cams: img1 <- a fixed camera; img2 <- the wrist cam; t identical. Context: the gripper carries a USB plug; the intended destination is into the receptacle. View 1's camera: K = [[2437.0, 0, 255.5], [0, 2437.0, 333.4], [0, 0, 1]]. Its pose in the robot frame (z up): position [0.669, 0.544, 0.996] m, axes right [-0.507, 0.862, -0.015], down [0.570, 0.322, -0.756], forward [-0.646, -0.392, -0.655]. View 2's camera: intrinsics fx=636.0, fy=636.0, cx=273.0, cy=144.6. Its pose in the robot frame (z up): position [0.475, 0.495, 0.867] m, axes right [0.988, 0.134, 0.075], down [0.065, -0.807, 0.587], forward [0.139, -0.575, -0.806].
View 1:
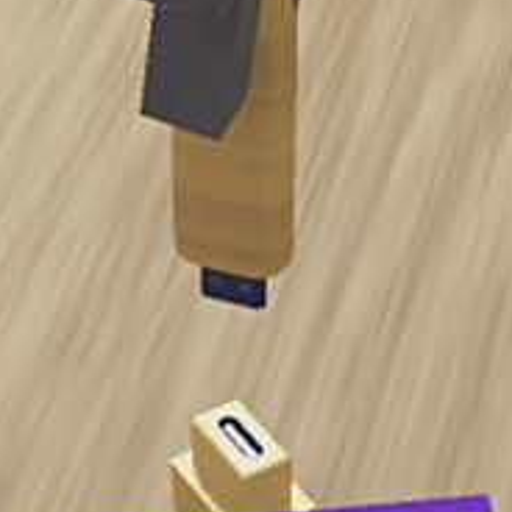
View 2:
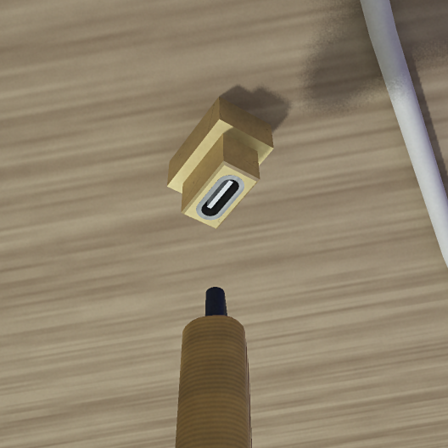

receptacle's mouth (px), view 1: (240, 436)
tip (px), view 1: (234, 298)
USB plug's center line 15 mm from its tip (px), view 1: (233, 198)
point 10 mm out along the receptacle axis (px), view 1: (238, 376)
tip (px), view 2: (217, 306)
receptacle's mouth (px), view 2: (219, 197)
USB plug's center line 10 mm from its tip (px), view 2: (216, 370)
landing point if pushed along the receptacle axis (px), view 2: (216, 200)
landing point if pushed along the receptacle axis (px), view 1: (237, 432)
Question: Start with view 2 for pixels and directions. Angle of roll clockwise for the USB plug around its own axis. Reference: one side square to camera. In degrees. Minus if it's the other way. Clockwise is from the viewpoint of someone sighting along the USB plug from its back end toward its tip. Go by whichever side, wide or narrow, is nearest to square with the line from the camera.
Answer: -6
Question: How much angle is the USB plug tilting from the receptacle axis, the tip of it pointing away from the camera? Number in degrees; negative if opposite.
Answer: 1
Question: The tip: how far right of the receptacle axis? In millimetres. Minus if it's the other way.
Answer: -0.5
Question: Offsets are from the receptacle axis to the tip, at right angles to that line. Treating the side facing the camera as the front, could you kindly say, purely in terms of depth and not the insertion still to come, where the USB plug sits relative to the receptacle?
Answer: Behind it
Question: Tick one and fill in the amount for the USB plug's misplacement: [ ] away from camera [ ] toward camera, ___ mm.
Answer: Away from camera, 0.6 mm
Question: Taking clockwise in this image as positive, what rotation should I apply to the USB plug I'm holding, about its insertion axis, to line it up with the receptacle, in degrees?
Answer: +38°
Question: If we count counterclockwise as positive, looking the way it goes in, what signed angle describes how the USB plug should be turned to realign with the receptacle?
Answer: -38°
